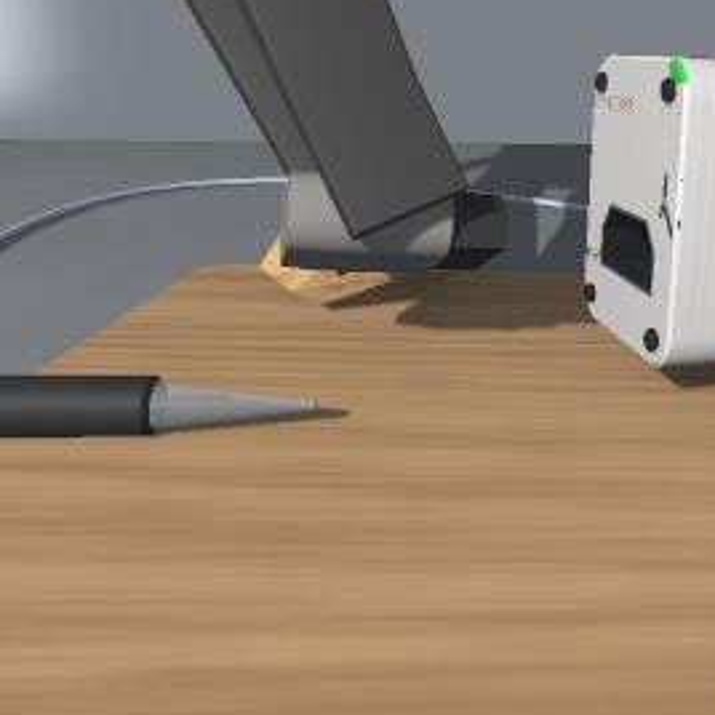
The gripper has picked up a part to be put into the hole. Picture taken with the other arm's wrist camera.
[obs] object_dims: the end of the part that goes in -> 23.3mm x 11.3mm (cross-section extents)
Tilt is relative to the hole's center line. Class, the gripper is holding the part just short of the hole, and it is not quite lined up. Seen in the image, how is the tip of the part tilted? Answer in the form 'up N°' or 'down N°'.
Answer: down 4°
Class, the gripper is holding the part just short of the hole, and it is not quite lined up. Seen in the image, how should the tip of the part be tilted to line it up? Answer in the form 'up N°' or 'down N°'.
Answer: up 4°
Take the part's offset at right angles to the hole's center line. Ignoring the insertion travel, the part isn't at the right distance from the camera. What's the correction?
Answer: Bring it closer to the camera.
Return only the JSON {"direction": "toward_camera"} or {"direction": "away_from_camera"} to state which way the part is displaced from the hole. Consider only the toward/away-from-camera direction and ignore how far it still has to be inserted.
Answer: {"direction": "away_from_camera"}
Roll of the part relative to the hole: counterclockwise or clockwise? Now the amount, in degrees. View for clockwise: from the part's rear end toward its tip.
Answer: 24° counterclockwise
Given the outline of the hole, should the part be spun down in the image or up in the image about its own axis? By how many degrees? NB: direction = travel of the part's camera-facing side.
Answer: 24° down
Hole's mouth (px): (626, 245)
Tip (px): (490, 232)
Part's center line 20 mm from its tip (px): (387, 227)
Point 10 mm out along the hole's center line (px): (576, 247)
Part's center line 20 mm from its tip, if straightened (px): (386, 235)
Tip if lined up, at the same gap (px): (510, 249)
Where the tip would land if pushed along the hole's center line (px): (597, 230)
